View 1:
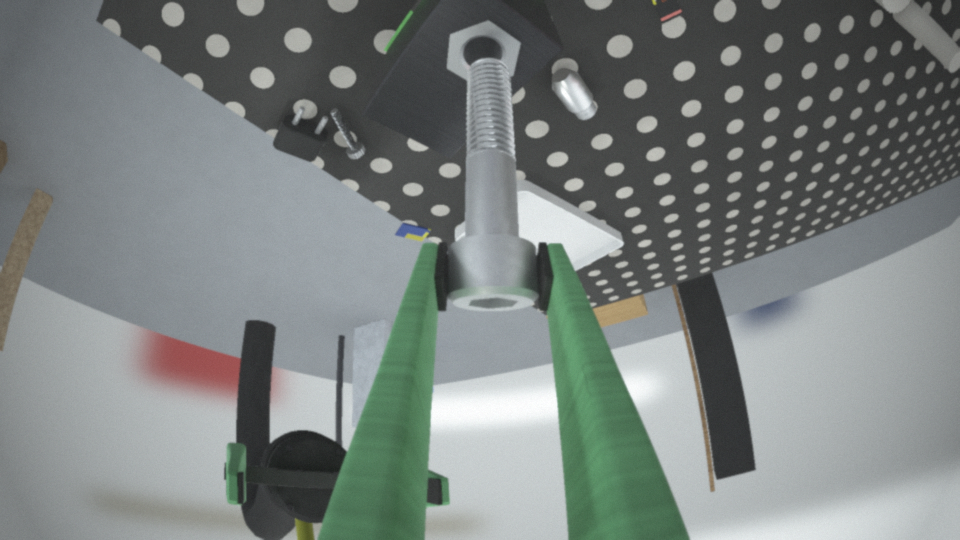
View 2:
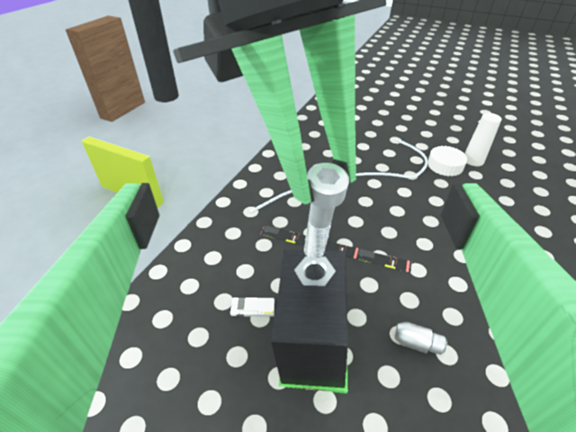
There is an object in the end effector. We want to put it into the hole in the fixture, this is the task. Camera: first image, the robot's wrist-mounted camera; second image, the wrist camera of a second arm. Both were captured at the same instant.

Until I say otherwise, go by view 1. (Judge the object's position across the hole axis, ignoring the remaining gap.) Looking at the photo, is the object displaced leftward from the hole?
No
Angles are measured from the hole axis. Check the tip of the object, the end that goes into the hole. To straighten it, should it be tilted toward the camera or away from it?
Away from it
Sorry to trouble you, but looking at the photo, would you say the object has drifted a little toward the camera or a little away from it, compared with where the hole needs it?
toward
